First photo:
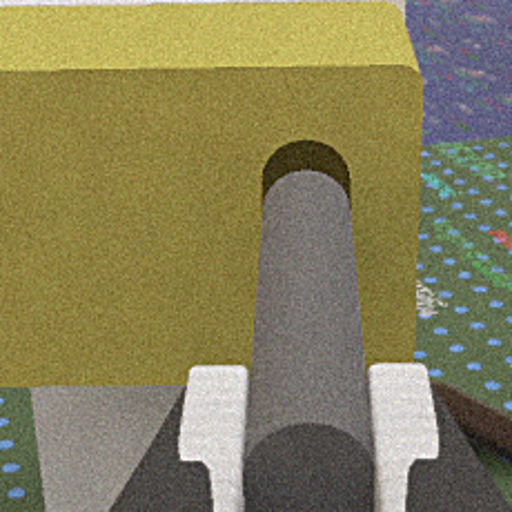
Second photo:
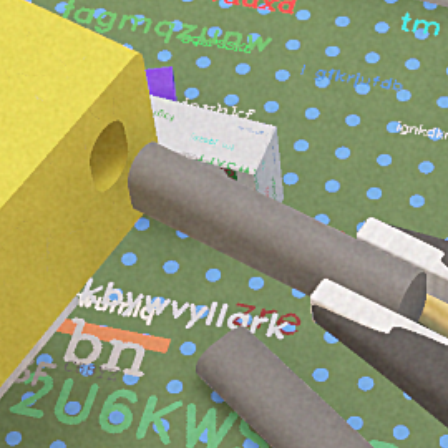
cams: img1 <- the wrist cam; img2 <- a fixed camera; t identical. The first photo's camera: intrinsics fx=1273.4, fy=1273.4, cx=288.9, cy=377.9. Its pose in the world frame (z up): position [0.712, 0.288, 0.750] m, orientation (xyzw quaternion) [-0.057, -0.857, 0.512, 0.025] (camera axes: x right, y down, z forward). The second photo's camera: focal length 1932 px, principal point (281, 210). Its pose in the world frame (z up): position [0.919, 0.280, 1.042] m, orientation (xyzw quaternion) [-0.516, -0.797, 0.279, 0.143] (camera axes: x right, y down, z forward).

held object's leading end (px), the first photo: (306, 233)
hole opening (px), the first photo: (306, 203)
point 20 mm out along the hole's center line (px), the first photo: (306, 252)
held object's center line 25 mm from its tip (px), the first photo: (307, 303)
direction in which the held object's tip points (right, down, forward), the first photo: [0.01, -0.47, 0.88]
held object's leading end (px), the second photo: (145, 176)
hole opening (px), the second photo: (109, 156)
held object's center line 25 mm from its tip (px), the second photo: (232, 218)
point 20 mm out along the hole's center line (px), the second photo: (177, 189)
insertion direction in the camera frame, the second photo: [-0.84, -0.41, 0.36]
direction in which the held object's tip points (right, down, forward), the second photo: [-0.84, -0.41, 0.36]
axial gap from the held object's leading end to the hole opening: 10.6 mm
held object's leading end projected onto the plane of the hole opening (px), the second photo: (109, 158)
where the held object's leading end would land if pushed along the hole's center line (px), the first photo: (306, 208)
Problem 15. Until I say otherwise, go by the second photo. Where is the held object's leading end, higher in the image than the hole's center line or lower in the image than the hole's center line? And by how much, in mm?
0.4 mm lower
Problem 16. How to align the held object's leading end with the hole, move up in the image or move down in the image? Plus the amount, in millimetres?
0.4 mm up
